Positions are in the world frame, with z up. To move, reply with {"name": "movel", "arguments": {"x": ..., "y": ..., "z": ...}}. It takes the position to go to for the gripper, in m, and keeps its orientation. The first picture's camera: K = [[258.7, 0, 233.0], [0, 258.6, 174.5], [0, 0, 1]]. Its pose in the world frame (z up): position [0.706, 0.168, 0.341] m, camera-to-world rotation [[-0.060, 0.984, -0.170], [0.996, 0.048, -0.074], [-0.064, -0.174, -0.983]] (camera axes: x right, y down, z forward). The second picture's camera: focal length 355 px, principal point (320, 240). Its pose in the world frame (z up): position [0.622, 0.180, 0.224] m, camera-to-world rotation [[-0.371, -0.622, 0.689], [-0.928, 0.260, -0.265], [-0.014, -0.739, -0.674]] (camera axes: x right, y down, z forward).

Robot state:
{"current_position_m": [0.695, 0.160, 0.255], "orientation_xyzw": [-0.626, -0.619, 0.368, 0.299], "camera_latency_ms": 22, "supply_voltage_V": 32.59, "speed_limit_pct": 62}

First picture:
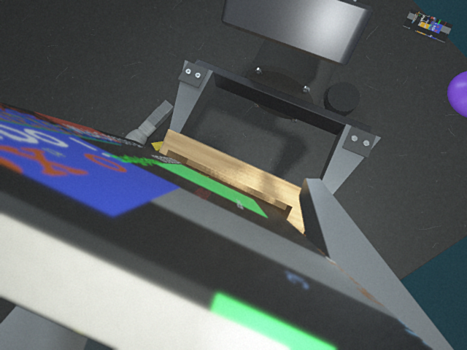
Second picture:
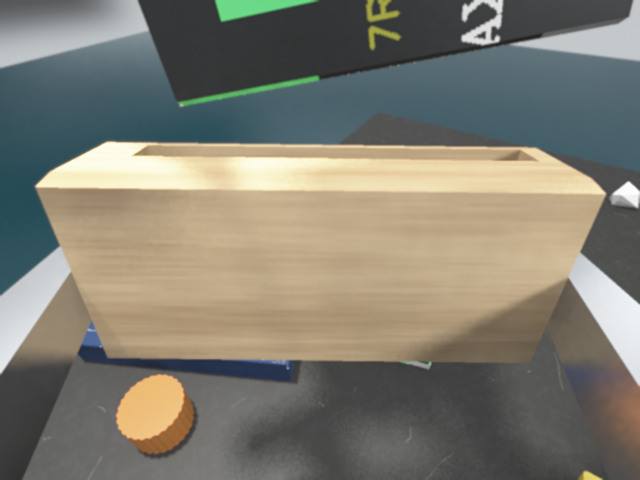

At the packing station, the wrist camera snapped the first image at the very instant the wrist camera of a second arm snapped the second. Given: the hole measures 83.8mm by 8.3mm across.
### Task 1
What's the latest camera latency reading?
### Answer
22 ms
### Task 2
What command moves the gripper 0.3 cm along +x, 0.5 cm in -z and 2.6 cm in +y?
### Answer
{"name": "movel", "arguments": {"x": 0.698, "y": 0.186, "z": 0.250}}
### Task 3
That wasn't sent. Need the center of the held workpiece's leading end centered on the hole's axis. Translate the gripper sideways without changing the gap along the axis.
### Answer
{"name": "movel", "arguments": {"x": 0.697, "y": 0.169, "z": 0.256}}
